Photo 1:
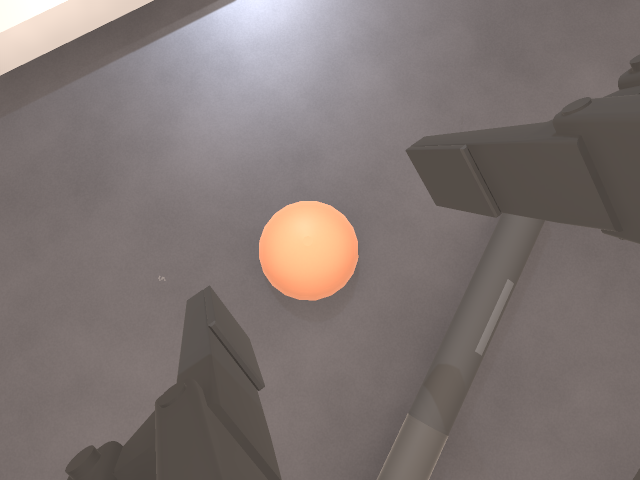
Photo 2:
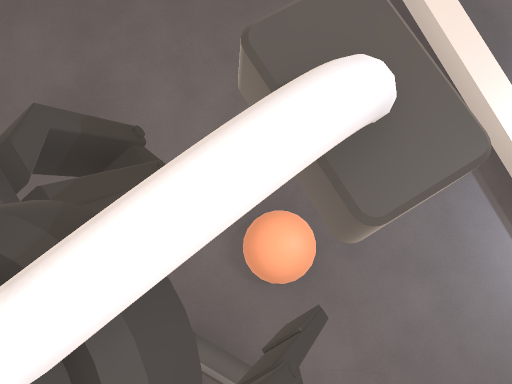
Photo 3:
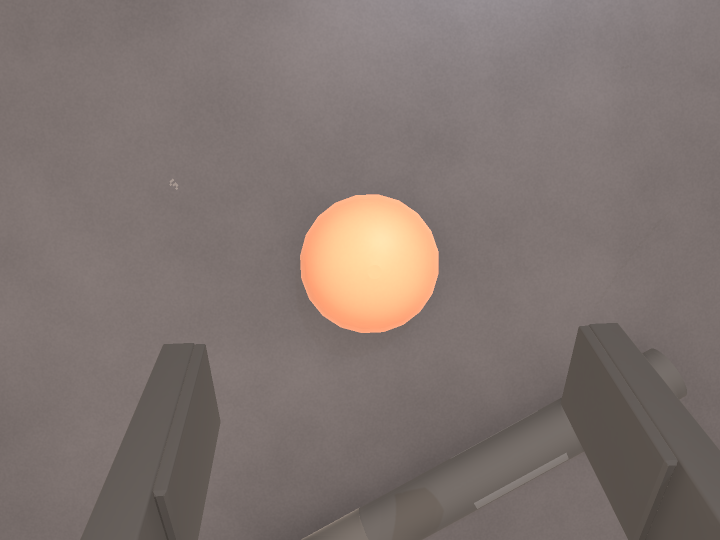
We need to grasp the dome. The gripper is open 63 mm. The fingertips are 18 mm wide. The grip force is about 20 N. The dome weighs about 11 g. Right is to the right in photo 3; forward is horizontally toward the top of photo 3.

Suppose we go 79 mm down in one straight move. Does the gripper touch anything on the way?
Yes
